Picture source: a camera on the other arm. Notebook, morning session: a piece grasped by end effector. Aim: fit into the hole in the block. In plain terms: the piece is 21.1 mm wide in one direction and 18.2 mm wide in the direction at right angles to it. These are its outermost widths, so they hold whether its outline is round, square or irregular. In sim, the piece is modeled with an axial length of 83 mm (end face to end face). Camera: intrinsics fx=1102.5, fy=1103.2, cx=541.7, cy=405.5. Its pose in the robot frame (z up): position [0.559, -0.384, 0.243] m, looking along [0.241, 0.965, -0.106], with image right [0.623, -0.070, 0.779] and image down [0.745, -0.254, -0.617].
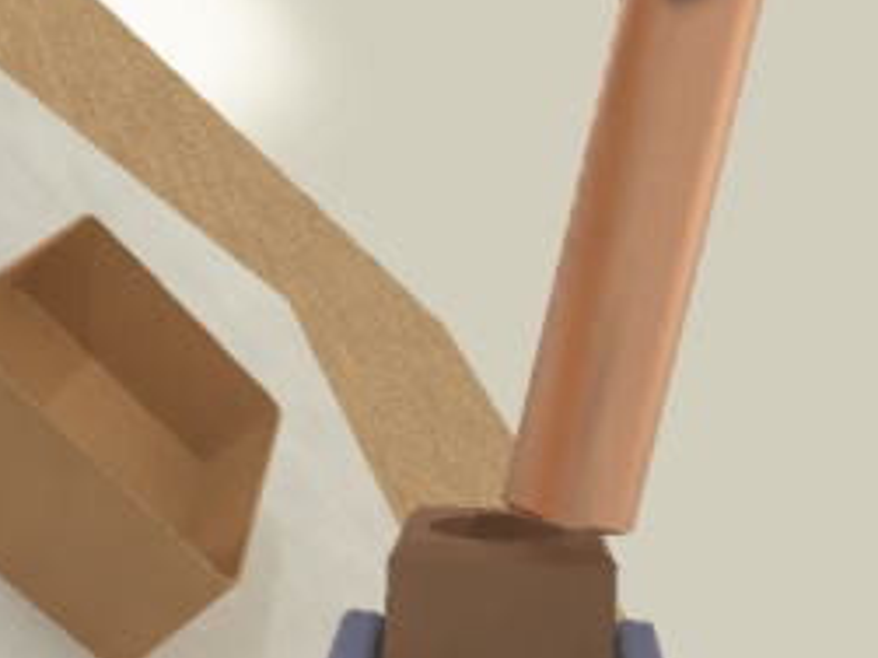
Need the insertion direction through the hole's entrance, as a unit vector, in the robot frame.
[0.73, -0.18, -0.66]

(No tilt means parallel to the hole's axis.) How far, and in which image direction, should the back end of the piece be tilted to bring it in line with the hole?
11° to the left

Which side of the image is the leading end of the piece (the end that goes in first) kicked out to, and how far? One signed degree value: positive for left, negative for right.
11°

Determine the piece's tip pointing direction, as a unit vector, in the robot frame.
[0.59, -0.20, -0.79]

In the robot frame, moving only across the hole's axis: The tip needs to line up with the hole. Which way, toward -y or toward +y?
+y

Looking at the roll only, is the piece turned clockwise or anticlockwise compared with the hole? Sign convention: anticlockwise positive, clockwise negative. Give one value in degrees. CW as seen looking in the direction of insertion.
-24

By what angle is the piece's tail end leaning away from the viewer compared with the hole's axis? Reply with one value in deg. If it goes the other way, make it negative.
2

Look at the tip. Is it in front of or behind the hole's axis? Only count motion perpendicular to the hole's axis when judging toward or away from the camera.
in front

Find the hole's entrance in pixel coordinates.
[497, 527]

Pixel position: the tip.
[566, 518]

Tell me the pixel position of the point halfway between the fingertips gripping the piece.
[685, 3]

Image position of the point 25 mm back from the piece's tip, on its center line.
[610, 336]

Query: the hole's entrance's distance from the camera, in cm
16.4 cm

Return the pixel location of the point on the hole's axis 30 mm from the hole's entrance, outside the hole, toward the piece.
[506, 324]

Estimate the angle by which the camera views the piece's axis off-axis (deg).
83

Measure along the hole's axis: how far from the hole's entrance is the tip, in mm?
4.5 mm

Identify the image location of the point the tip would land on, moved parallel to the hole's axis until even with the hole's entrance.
[564, 551]

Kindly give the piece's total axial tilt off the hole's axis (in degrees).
11
